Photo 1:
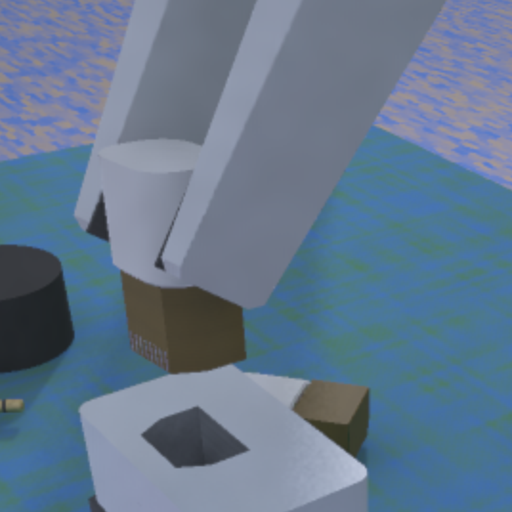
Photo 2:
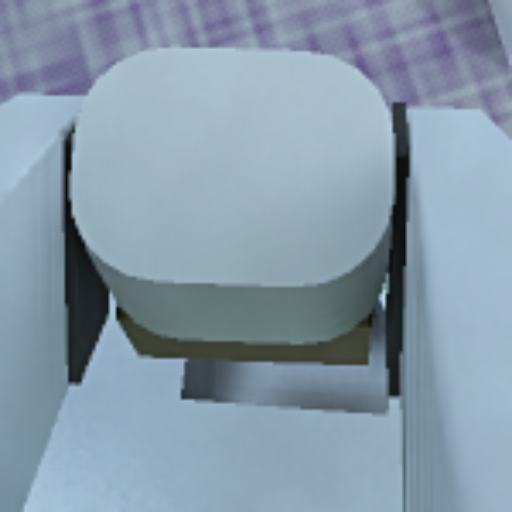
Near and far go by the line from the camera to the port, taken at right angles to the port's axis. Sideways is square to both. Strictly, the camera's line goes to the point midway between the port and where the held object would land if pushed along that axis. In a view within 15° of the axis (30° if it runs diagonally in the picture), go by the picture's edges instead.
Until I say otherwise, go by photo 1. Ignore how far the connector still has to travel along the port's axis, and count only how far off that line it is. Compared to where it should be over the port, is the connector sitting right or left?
right
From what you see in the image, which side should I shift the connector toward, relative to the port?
The left
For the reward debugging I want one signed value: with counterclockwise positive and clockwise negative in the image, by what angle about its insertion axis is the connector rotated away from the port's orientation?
3°
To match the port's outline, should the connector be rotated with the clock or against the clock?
with
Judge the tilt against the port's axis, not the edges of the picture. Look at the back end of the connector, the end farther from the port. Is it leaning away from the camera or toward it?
Away
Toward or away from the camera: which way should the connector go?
Away from the camera
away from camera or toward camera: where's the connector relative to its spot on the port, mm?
toward camera, 1 mm
